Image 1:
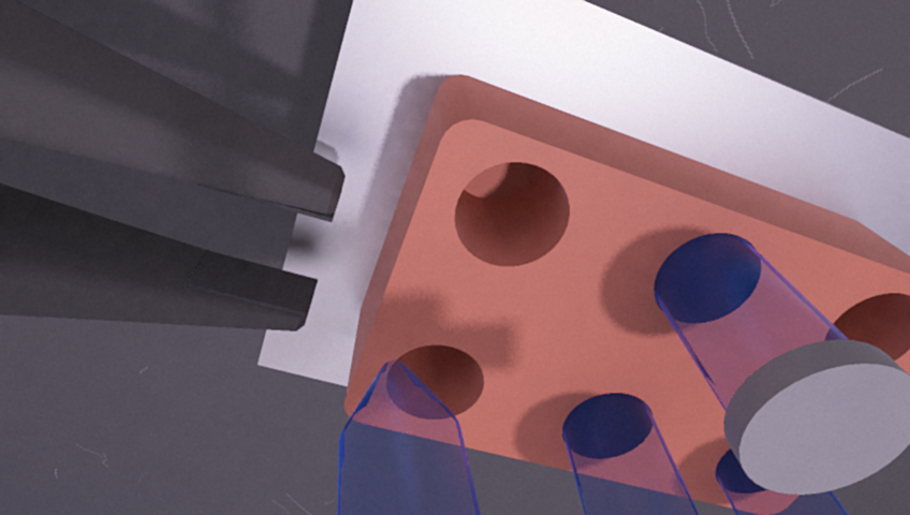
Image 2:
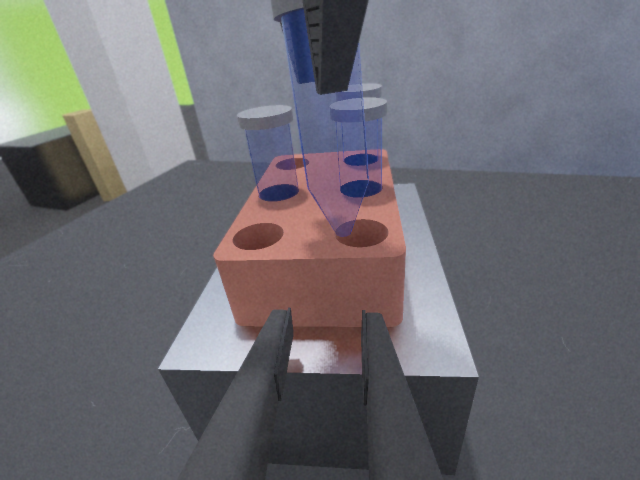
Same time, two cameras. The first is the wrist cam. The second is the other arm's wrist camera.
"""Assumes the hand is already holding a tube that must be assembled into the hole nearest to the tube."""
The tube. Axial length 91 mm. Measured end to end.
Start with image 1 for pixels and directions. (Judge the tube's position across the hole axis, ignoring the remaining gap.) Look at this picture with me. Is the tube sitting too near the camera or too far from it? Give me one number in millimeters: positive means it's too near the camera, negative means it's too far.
+11.5 mm
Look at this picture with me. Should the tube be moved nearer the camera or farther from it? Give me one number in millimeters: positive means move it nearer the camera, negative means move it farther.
-11.5 mm
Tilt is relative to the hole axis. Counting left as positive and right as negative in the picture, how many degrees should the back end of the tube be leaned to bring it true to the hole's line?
7°
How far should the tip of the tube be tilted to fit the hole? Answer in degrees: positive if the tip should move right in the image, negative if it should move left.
+7°
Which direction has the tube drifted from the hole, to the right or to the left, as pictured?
It has drifted to the left.
